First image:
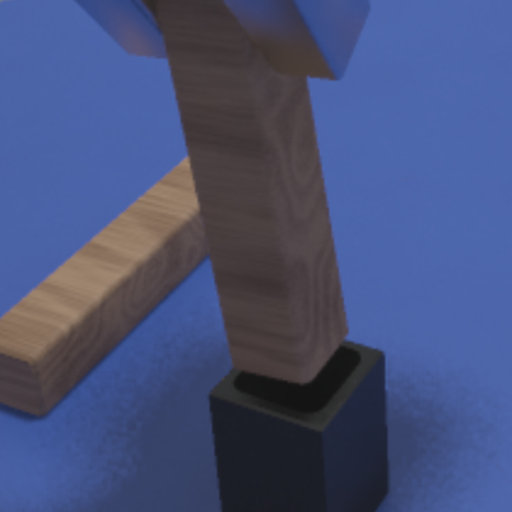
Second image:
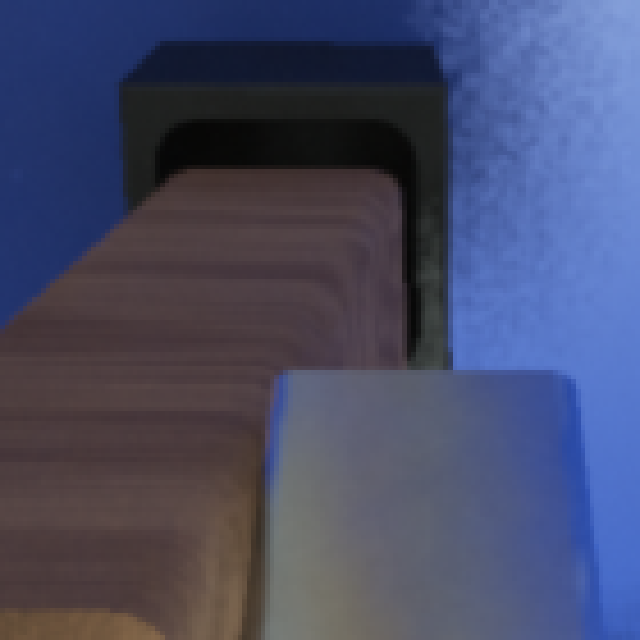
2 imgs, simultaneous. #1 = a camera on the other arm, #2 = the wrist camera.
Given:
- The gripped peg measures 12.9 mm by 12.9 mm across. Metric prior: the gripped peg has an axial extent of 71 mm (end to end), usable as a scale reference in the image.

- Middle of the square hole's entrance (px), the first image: [298, 370]
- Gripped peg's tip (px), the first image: [291, 351]
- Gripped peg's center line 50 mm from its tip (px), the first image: [232, 36]
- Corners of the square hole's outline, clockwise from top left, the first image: [280, 326], [367, 353], [316, 417], [226, 387]
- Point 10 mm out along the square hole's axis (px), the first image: [294, 315]
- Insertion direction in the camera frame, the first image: [-0.01, 0.88, 0.47]
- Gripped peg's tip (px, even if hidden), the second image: [288, 285]
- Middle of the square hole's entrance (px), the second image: [290, 250]
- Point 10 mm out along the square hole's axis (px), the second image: [284, 283]
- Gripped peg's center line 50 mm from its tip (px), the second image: [101, 585]
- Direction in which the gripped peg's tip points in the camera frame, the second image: [0.00, -0.36, 0.93]
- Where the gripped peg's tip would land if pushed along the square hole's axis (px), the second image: [290, 271]
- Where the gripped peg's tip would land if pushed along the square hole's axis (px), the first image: [293, 375]
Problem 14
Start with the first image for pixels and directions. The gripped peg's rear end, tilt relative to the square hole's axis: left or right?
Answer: Left
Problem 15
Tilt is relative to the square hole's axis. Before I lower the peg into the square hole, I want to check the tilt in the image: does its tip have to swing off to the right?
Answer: No
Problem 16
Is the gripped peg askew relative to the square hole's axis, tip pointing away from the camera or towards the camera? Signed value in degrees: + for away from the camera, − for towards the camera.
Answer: -2
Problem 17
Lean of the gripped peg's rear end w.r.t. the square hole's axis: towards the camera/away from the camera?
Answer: Away
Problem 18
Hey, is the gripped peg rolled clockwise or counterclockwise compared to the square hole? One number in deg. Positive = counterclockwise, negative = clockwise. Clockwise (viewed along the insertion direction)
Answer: 1
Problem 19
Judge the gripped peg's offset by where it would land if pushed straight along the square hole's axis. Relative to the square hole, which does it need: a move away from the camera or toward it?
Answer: away
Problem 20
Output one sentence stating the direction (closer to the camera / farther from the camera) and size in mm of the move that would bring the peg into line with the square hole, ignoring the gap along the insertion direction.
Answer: Move it 1.0 mm farther from the camera.
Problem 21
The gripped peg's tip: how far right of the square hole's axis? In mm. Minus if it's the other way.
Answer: -0.7
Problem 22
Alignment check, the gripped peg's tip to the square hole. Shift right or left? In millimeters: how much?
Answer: Right, 0.7 mm
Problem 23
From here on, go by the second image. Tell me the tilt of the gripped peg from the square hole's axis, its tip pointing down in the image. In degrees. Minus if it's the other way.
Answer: -1
